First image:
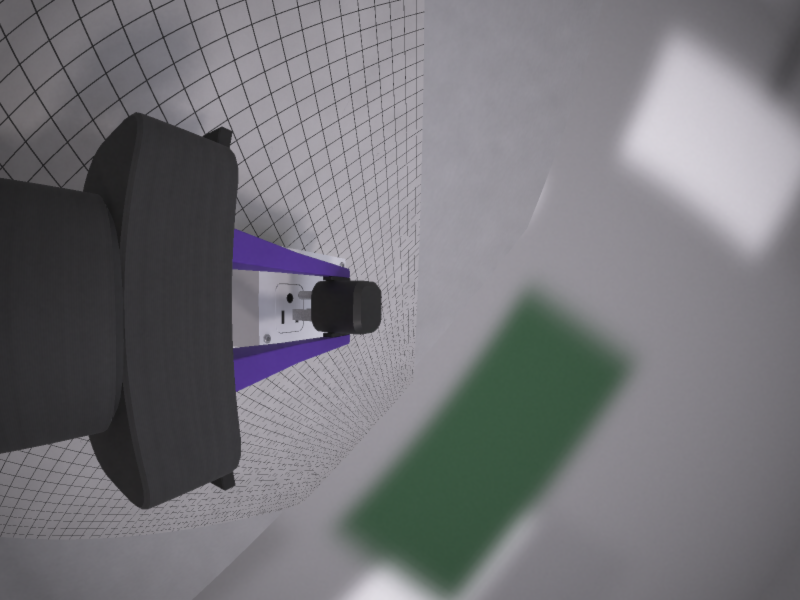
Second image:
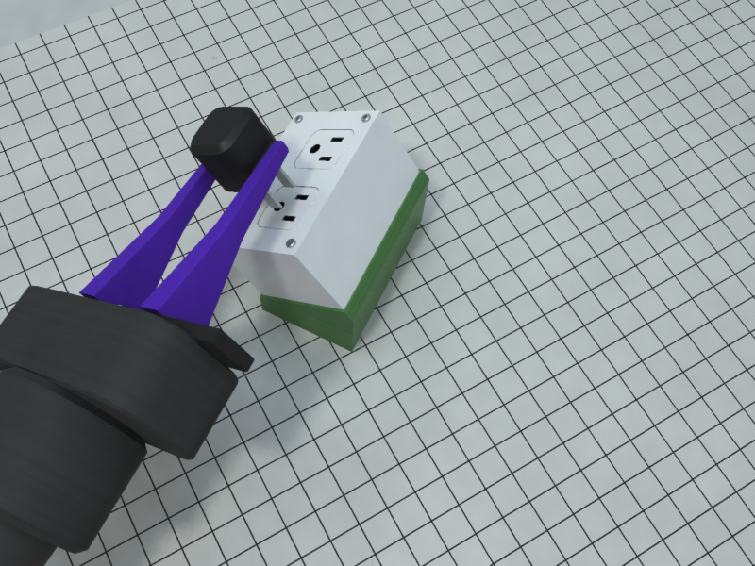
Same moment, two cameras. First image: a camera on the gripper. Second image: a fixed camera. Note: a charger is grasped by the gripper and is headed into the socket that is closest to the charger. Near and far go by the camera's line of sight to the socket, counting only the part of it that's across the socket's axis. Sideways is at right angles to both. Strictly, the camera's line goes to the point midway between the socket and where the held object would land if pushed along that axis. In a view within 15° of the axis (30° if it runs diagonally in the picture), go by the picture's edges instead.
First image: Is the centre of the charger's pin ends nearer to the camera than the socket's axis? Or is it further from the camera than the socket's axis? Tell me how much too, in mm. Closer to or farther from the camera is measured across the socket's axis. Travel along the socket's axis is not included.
0 mm

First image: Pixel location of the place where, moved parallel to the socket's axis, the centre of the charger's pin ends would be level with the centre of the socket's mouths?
(290,305)

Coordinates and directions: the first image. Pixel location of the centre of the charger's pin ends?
(300,305)

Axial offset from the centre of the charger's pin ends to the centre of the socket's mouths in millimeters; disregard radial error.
8 mm

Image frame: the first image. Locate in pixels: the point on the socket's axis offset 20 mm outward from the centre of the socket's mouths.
(316,308)

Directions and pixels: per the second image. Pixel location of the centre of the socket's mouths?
(287,207)

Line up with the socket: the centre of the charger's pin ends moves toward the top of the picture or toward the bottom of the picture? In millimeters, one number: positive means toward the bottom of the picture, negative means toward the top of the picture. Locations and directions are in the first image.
+2

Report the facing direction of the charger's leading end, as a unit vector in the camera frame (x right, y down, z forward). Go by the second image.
[0.45, 0.57, 0.69]

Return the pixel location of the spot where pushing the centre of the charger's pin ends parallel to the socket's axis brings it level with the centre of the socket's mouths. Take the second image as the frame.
(285,206)

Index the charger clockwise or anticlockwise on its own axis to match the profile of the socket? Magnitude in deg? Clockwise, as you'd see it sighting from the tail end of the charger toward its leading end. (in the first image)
0 degrees

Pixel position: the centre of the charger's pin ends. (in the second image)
(276,196)

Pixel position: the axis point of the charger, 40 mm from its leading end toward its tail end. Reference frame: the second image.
(227,137)

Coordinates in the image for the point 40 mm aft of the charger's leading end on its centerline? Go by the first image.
(359,307)

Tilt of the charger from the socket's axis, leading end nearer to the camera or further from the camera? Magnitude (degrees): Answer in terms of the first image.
0 degrees

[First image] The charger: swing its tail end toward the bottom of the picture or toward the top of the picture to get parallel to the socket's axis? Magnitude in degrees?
Up, 1 degree

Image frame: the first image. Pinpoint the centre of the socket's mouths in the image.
(290,308)

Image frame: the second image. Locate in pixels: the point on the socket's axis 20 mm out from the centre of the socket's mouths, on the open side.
(264,179)

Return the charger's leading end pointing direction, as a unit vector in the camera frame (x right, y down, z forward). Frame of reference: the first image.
[-0.92, -0.02, 0.39]
